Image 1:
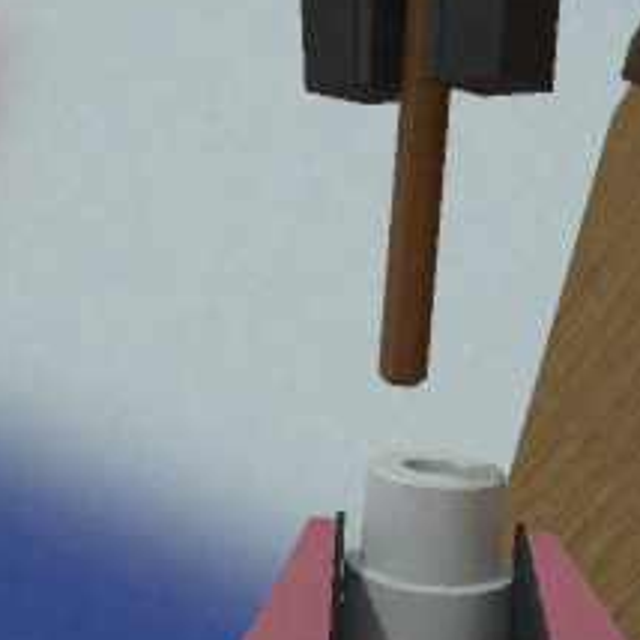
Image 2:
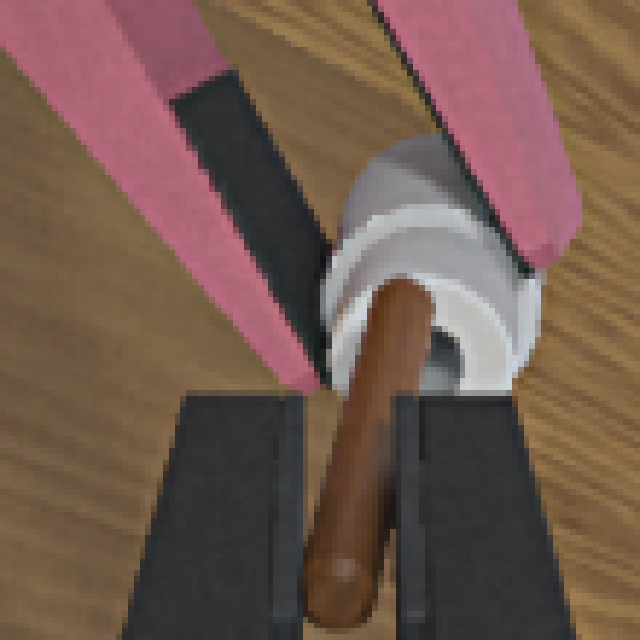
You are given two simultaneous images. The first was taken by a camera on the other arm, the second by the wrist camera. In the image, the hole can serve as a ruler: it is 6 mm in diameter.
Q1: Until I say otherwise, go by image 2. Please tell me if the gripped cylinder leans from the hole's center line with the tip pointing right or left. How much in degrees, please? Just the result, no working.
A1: Right, 1 degree

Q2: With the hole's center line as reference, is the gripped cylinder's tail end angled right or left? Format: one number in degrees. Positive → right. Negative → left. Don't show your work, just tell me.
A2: -1
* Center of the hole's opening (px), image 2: [421, 364]
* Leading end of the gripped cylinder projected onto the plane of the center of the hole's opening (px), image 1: [394, 483]
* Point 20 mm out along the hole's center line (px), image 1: [450, 253]
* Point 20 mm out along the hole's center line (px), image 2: [397, 503]
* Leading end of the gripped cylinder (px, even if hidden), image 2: [403, 303]
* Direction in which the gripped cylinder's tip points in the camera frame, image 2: [0.12, -0.19, 0.98]
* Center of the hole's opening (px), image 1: [435, 465]

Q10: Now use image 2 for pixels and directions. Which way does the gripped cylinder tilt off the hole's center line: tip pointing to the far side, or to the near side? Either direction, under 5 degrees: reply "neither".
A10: neither
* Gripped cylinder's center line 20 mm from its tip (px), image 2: [371, 443]
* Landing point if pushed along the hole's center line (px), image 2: [414, 249]
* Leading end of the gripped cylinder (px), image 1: [401, 383]
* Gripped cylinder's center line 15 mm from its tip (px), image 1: [415, 213]

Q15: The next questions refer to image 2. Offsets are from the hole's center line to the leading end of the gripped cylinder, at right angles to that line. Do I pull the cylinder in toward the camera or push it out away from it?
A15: Push it out away from the camera, 8 mm.

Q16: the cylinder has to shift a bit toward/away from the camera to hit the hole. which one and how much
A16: away, 8 mm

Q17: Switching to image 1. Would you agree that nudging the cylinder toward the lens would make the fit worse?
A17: Yes

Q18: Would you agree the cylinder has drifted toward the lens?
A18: Yes
